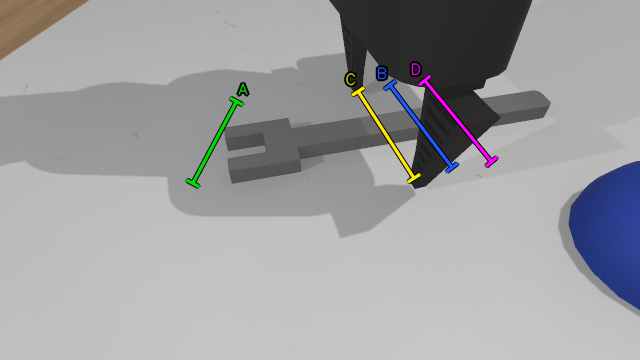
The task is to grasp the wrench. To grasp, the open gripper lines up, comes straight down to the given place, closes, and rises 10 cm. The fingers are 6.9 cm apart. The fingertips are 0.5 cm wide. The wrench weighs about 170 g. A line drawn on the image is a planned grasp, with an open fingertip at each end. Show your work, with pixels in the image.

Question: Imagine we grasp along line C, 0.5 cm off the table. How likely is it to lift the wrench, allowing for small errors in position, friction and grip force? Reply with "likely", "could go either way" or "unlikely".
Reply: Open fingertips: [358, 91] and [414, 178]
Way in: clear.
The fingers overlap it by 0.3 cm from their tips.
Width at the pads: 1.3 cm
Once gripped, the pads press on it head-on.
Weight: about 170 g
Center of mass: [380, 129], 0.1 cm horizontally from the middle of where it's gripped
The pads can hold that.
Answer: likely
